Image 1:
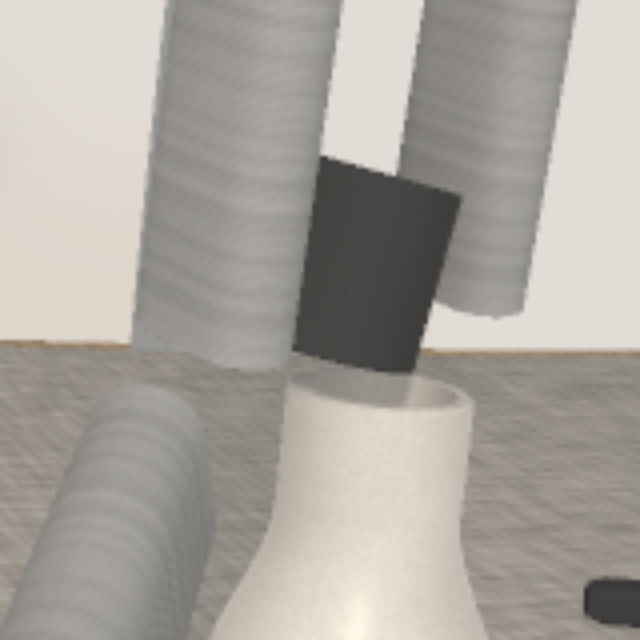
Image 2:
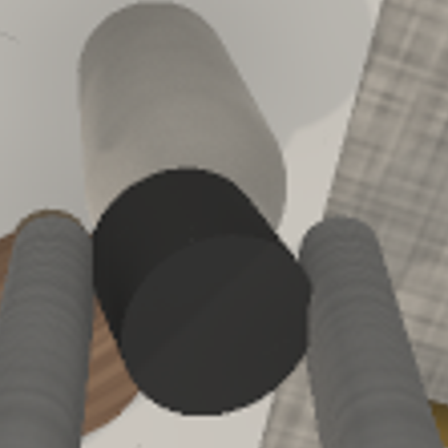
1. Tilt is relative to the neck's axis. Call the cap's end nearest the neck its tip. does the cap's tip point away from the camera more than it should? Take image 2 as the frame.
no
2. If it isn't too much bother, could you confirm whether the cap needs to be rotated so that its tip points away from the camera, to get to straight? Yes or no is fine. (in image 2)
Yes
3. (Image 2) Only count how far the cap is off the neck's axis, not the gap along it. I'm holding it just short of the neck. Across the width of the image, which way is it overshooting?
To the left.
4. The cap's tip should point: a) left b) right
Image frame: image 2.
b
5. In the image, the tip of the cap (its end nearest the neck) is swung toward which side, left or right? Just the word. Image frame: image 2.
left
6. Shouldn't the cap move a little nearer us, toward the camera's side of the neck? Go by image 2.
No
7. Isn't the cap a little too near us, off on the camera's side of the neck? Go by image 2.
Yes
